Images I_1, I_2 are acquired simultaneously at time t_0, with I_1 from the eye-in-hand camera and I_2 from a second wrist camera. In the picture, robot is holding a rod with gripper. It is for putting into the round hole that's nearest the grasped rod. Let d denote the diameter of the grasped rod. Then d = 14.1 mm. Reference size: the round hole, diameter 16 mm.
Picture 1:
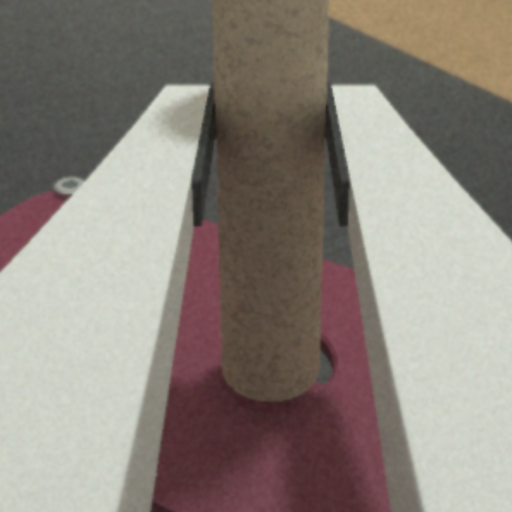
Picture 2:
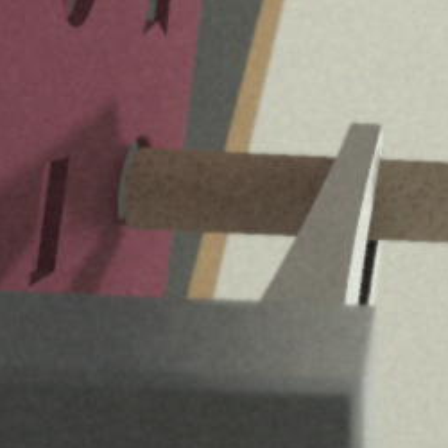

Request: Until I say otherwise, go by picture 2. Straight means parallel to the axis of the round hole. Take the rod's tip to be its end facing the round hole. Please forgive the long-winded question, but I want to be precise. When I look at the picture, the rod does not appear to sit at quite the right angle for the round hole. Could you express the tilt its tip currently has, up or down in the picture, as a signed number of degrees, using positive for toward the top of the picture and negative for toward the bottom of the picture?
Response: -3°
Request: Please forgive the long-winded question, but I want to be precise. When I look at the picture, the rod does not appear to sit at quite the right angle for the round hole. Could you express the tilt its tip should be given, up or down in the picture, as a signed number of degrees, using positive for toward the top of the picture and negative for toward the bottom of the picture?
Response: +3°
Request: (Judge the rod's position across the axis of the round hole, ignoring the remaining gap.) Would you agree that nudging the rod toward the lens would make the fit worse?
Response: Yes
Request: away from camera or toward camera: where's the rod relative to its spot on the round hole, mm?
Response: toward camera, 5 mm
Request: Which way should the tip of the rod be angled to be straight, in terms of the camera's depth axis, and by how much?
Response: Toward the camera, 3°
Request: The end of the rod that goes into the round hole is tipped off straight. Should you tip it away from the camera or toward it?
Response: toward
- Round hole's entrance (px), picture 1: (281,356)
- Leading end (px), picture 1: (270,364)
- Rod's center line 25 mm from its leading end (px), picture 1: (270,213)
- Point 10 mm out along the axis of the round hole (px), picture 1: (286,300)
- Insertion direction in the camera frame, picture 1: [-0.07, 0.94, 0.33]
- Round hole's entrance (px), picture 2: (136,180)
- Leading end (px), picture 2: (139,188)
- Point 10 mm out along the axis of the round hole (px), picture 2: (192,185)
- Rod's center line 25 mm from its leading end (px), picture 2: (282,194)
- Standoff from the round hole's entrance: 2 mm
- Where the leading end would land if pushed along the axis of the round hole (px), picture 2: (126,187)
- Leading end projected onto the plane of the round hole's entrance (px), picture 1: (269,377)
